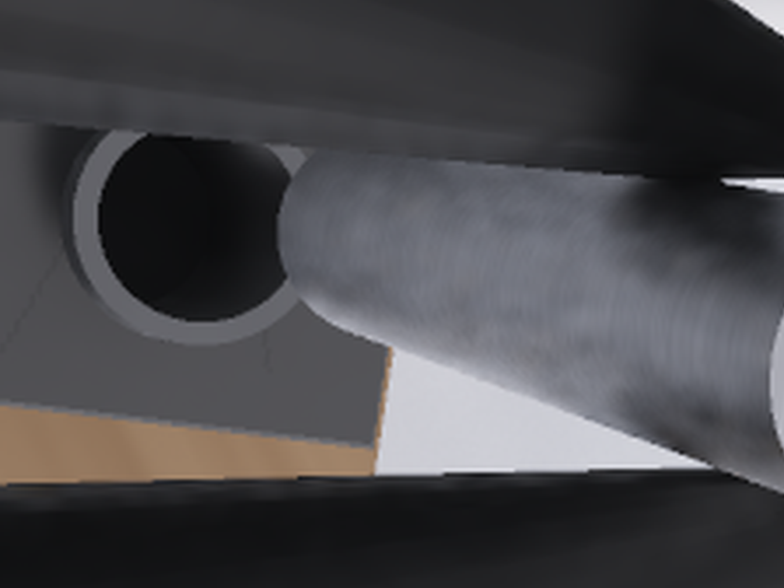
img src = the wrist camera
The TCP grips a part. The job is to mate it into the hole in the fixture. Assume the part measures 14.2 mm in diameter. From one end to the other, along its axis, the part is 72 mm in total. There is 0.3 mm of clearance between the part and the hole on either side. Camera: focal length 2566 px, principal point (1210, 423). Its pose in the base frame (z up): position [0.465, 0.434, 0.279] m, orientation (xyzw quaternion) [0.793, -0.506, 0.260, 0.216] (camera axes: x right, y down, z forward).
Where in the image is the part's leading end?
(384, 232)
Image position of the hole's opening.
(203, 221)
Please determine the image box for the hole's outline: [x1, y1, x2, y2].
[97, 121, 303, 322]
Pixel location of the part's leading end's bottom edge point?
(378, 336)
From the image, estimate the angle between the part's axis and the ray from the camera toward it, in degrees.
19 deg
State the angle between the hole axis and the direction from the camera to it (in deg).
18 deg
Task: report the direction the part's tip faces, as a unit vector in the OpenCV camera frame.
[-0.59, -0.15, 0.79]
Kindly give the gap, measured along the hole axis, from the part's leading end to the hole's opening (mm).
24 mm
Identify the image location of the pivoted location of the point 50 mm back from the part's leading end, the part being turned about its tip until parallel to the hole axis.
(750, 253)
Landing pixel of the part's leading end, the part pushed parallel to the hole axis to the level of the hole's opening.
(263, 225)
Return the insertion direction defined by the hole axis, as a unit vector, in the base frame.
[0.00, 0.00, -1.00]
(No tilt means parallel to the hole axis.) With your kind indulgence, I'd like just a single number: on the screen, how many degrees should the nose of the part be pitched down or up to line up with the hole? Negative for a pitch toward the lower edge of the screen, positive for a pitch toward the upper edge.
-4°
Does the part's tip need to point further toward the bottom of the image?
Yes
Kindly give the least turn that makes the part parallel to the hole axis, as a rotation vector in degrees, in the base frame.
[1, 5, 0]
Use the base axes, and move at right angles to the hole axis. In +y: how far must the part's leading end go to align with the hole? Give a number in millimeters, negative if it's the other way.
4
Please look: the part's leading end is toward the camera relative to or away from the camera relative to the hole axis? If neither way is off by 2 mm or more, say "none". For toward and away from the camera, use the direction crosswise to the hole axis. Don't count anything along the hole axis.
Away
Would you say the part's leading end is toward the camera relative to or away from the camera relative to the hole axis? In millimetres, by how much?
Away, 4 mm
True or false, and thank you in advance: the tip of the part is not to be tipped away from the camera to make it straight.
True
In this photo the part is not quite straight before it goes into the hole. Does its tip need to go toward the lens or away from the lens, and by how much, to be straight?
Toward the lens, 3°
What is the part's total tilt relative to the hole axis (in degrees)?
5 deg
